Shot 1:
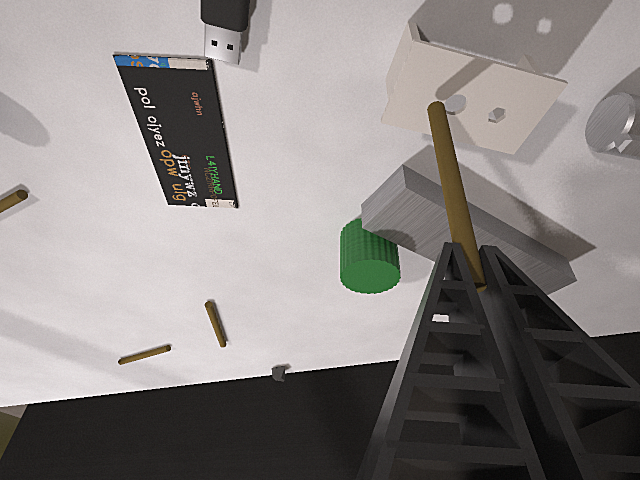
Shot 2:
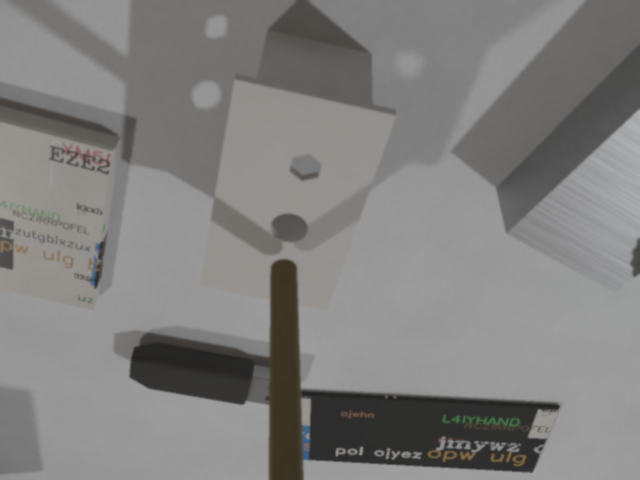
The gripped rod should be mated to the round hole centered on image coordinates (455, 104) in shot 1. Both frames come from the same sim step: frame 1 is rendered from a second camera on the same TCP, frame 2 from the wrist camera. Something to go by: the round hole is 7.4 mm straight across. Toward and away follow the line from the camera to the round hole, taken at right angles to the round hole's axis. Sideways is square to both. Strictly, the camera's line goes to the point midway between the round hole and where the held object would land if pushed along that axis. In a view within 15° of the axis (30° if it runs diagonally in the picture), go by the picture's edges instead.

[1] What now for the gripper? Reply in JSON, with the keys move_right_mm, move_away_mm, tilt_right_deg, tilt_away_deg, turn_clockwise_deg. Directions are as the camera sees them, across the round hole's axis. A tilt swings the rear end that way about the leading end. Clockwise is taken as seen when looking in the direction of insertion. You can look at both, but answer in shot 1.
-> {"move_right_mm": 5.9, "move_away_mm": 4.2, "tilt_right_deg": 2, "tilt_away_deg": -5, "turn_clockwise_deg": 0}

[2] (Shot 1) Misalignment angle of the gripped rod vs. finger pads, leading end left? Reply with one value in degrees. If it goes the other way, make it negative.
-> 0.6
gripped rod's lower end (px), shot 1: (435, 108)
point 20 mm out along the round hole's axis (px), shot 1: (467, 142)
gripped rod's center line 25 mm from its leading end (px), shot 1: (447, 164)
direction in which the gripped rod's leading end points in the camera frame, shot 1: [0.04, -0.82, 0.57]
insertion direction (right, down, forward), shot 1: [0.04, -0.77, 0.64]
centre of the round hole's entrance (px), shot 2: (289, 228)
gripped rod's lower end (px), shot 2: (283, 268)
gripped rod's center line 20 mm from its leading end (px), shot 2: (284, 346)
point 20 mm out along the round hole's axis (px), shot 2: (280, 302)
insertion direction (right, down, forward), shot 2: [0.05, -0.67, 0.74]
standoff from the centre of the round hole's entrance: 4.0 mm
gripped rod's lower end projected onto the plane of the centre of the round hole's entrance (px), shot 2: (285, 254)
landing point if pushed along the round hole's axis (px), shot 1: (434, 101)

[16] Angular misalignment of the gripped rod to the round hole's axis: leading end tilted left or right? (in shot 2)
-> left

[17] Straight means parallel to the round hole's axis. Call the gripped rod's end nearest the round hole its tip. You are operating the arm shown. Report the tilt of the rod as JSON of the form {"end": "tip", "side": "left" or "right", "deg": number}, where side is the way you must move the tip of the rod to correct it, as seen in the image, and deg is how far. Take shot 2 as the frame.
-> {"end": "tip", "side": "right", "deg": 5.0}
